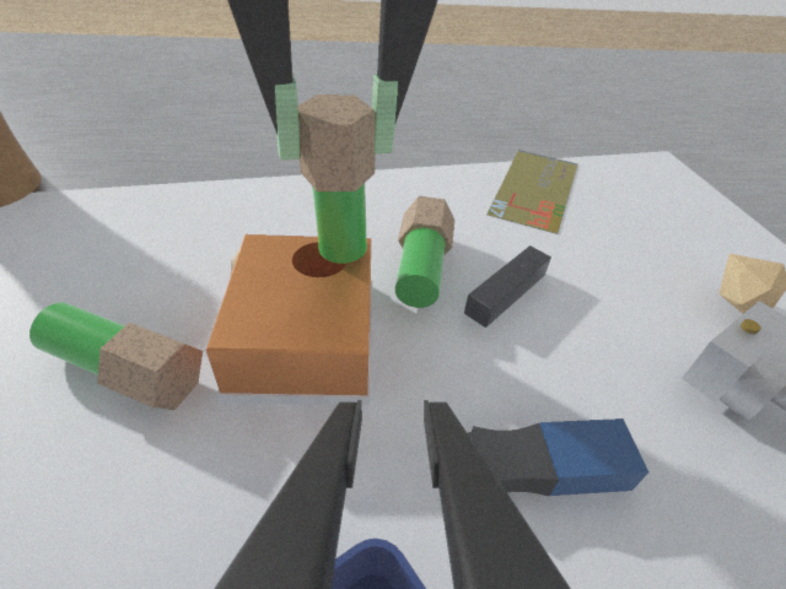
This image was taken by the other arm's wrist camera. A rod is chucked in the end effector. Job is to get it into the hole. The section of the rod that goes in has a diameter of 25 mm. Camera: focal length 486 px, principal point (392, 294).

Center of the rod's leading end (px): (343, 247)
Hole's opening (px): (320, 259)
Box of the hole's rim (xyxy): [291, 241, 347, 277]
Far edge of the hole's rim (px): (319, 241)
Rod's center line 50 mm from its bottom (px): (337, 161)
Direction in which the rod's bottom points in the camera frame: [-0.02, 0.71, 0.70]
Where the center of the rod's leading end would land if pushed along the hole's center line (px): (343, 249)

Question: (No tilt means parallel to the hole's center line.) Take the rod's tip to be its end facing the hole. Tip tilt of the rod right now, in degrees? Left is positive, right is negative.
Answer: -2°

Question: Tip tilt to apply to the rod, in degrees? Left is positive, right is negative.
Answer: +2°

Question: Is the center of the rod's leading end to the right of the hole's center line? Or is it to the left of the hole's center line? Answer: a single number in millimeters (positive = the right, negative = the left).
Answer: +12

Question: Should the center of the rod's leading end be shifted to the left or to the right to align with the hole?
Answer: Left

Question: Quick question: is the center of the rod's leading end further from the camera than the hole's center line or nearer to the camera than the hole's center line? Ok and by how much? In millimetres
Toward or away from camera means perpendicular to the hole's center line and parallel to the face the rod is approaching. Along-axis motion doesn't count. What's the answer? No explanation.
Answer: Further, 7 mm
